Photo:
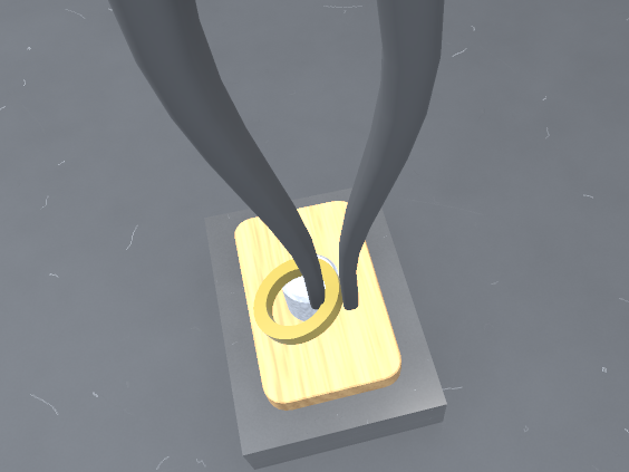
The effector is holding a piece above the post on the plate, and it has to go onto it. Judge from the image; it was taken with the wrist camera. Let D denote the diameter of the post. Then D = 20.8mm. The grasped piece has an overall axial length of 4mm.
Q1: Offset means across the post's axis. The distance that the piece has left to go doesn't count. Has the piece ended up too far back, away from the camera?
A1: No
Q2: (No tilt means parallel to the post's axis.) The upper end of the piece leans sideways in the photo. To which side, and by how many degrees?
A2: Left, 18°
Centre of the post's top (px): (308, 275)
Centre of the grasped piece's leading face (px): (301, 303)
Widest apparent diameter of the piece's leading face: 93 px
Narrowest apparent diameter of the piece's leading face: 71 px
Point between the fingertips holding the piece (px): (335, 303)
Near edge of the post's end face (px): (314, 296)
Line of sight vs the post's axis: 36 degrees
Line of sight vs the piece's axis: 41 degrees
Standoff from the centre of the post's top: 5 mm
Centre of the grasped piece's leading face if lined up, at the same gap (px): (307, 267)
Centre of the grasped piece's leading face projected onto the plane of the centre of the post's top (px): (303, 310)
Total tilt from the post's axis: 18 degrees
